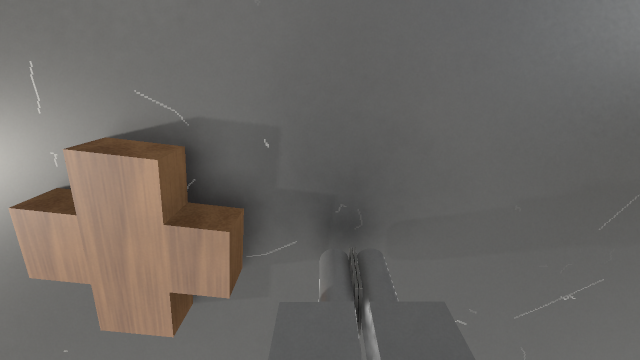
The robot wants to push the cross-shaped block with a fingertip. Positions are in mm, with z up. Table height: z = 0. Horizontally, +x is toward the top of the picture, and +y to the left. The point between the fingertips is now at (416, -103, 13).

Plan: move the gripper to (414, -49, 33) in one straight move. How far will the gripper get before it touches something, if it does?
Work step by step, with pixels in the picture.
Path of the gripper's tip: (351, 268) to (193, 311)
Height above the table: 13 mm to 33 mm
Nothing is in the way.
Answer: All the way
